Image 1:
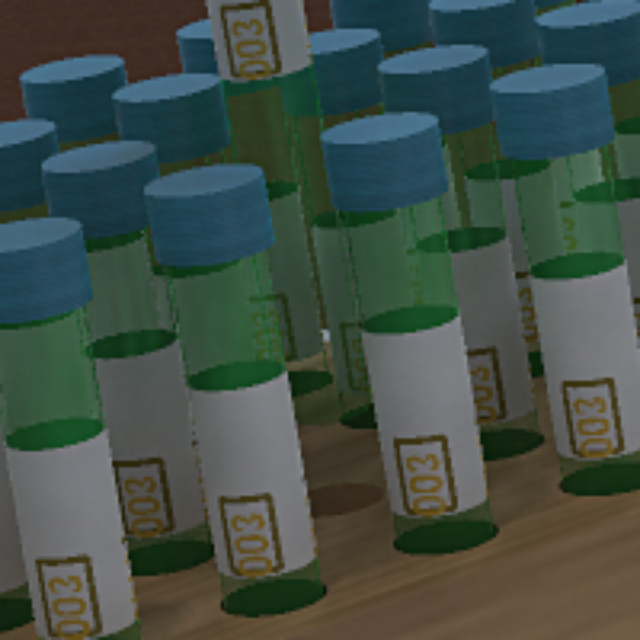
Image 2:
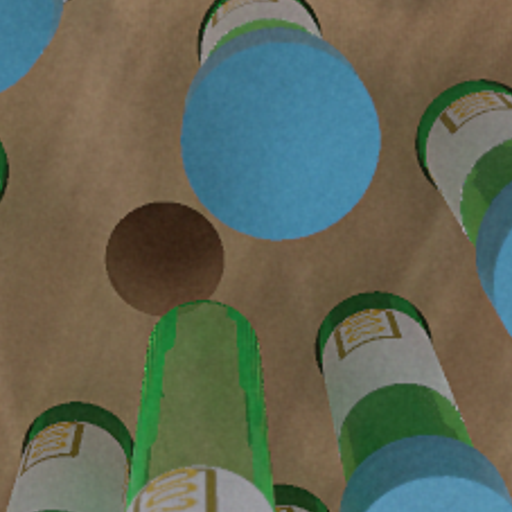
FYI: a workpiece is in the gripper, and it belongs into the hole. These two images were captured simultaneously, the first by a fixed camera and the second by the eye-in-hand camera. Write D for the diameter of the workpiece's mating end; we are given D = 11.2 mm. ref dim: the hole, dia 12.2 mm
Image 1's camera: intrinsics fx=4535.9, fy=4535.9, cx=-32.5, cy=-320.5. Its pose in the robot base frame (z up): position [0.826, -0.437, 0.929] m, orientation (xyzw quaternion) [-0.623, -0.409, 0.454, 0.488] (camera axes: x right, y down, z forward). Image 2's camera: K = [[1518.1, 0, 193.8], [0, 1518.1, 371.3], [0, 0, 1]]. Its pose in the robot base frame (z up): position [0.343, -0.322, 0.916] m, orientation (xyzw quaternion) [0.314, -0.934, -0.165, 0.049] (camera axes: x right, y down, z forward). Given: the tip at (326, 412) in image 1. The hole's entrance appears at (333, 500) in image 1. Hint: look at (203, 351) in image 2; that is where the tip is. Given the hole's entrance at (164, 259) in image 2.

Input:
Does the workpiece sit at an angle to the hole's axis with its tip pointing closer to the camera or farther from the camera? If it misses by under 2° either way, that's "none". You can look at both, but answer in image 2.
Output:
none

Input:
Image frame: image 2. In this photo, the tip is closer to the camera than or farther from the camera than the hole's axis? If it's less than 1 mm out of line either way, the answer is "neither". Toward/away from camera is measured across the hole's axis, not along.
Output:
Farther
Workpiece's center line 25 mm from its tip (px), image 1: (291, 213)
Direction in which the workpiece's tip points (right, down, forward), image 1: [0.18, 0.98, 0.12]
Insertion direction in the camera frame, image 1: [0.17, 0.98, 0.11]
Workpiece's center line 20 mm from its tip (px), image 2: (202, 424)
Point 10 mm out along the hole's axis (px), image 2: (161, 287)
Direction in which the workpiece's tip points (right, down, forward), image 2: [0.01, -0.32, 0.95]
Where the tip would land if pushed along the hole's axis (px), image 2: (204, 325)
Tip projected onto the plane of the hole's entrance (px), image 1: (337, 479)
